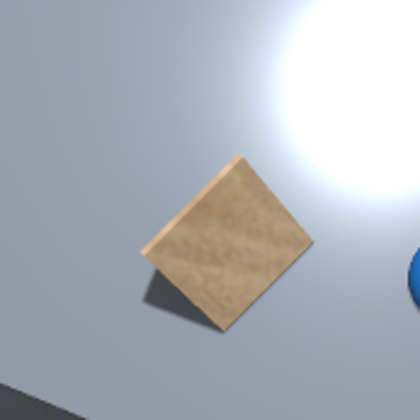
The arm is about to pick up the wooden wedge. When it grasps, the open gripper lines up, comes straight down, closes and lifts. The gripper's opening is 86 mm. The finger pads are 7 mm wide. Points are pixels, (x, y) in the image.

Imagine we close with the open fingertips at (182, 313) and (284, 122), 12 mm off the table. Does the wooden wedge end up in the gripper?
Yes
